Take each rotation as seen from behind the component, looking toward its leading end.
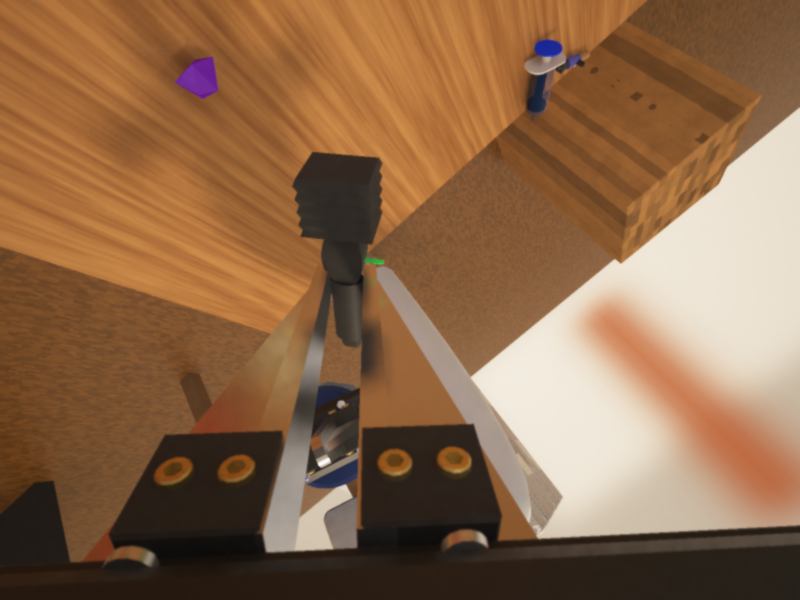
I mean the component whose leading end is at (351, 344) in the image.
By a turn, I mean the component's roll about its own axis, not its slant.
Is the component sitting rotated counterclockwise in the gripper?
No
